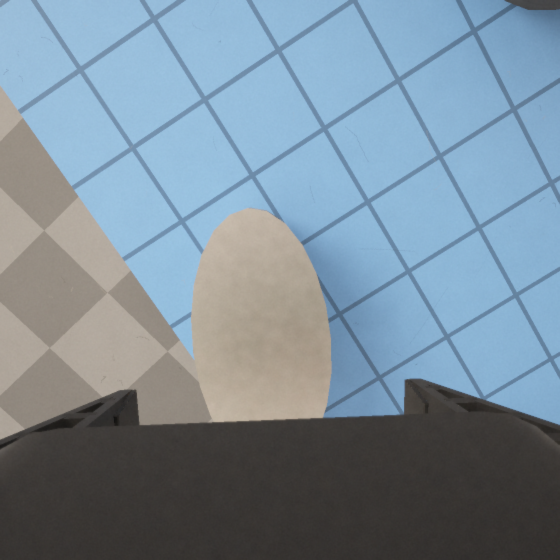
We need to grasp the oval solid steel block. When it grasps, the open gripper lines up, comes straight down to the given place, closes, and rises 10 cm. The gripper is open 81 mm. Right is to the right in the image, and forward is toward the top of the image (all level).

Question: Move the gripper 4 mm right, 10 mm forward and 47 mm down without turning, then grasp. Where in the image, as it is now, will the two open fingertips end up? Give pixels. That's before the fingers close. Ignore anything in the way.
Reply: (179, 337) and (378, 330)

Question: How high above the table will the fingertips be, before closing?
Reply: 16 mm

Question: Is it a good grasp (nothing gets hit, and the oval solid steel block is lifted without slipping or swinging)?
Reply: Yes

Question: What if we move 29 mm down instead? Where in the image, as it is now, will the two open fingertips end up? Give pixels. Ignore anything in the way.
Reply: (160, 379) and (380, 371)

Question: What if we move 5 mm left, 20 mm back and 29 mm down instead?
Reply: (149, 428) and (364, 420)
